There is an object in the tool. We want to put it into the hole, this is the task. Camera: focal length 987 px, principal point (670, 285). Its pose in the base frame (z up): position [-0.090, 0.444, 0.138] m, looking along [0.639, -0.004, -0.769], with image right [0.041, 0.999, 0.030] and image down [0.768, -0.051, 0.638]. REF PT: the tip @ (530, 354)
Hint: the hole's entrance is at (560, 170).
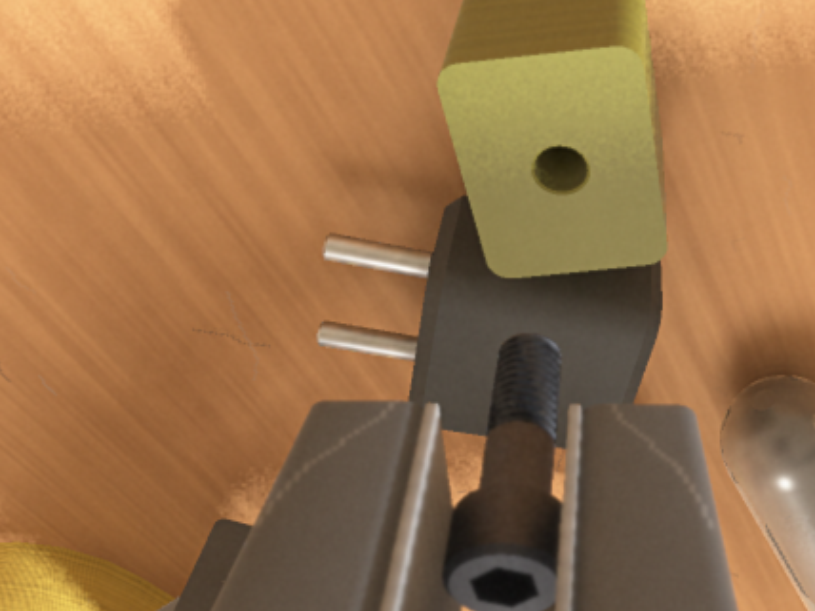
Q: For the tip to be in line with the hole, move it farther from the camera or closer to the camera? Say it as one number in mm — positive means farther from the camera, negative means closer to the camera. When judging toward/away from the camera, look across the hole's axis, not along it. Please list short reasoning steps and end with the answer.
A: Tip at (530, 354), hole at (560, 170)
Gap along the axis ≈ 43.5 mm
Pushed straight in, it lands at (557, 116)
Its miss has a component of 53.6 px closer to the camera
Scale that way ≈ 6.64 px/mm
Offset = 53.6 / 6.64 = 8.1 mm
So: 8.1
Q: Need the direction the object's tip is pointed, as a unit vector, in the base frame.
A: [0.00, 0.00, -1.00]
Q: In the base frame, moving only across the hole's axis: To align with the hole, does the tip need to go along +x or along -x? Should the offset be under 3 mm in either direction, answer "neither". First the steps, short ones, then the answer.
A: Move right ≈ 1.1 mm, along [0.20, 0.98, 0.00]
Move farther from the camera ≈ 8.1 mm, along [0.98, -0.20, 0.00]
x: 1.1 × 0.2 + 8.1 × 0.98 = 8.2 mm
So: +x
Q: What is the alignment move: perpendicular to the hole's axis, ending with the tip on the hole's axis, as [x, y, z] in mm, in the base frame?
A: [8.1, -0.5, 0.0]
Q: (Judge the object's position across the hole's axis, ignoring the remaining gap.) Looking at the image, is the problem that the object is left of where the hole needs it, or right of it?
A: It's left of it.
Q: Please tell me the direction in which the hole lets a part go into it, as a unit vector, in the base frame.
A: [0.00, 0.00, -1.00]
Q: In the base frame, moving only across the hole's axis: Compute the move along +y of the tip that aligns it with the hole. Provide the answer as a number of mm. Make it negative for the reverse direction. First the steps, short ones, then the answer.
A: Move right ≈ 1.1 mm, along [0.20, 0.98, 0.00]
Move farther from the camera ≈ 8.1 mm, along [0.98, -0.20, 0.00]
y: 1.1 × 0.98 + 8.1 × -0.2 = -0.5 mm
So: -0.5
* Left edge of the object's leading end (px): (498, 351)
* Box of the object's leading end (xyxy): [498, 331, 561, 376]
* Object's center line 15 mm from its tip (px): (516, 483)
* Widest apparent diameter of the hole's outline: 54 px
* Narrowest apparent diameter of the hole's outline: 45 px
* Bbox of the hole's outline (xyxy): [533, 147, 587, 192]
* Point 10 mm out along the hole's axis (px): (556, 214)
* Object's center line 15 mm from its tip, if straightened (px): (515, 482)
